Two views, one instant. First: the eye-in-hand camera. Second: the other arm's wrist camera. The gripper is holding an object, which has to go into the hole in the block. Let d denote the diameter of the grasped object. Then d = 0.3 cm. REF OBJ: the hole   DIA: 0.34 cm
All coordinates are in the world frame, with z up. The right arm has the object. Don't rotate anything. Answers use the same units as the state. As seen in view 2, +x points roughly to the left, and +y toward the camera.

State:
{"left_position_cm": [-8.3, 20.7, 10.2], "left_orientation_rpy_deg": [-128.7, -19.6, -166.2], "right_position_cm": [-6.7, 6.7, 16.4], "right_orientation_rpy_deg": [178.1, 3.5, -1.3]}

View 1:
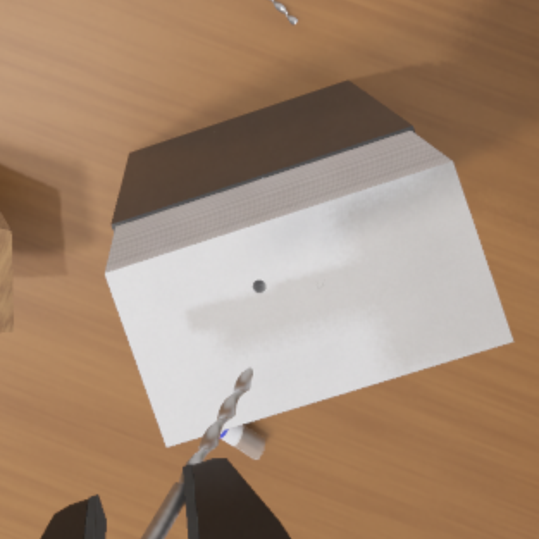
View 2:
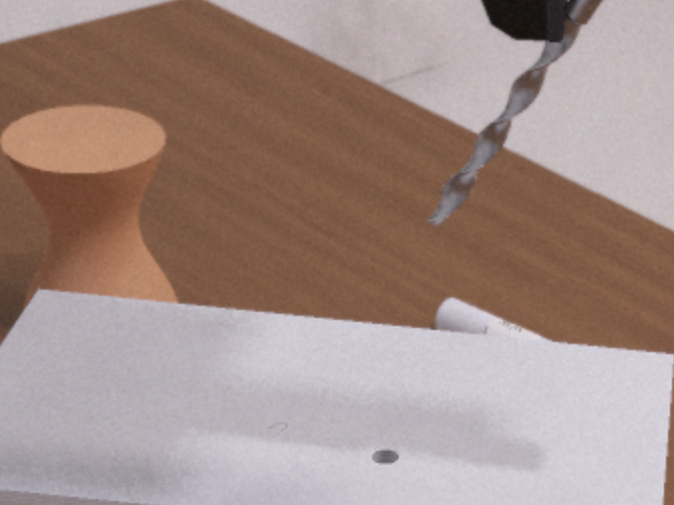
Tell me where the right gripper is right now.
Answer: [-6.7, 6.7, 16.4]

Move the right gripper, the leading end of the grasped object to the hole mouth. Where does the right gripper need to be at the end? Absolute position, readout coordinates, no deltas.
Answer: [-6.1, 6.6, 13.0]
